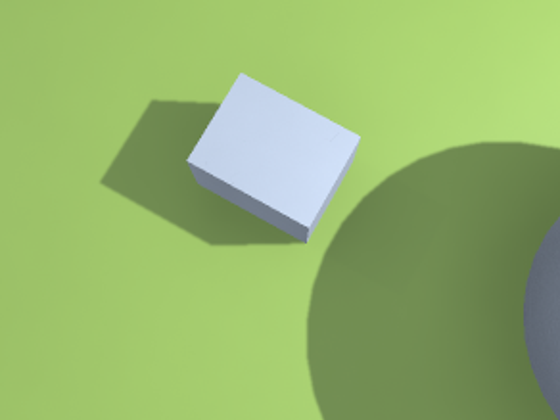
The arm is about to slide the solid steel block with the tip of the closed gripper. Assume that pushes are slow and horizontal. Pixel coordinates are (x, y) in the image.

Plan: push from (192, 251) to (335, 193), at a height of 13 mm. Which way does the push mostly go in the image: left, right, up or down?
right

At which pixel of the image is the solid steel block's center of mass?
(274, 161)

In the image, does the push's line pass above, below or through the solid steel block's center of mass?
Below it

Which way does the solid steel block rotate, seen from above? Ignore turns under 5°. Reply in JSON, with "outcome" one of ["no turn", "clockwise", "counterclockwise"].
{"outcome": "counterclockwise"}
